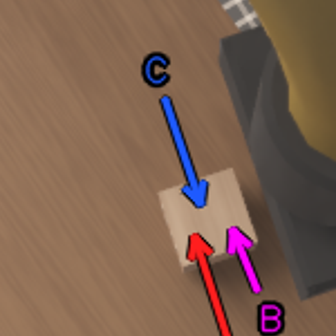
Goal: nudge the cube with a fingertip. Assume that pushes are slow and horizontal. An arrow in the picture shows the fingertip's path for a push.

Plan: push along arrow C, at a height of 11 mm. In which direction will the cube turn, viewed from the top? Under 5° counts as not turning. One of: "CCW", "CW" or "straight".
straight
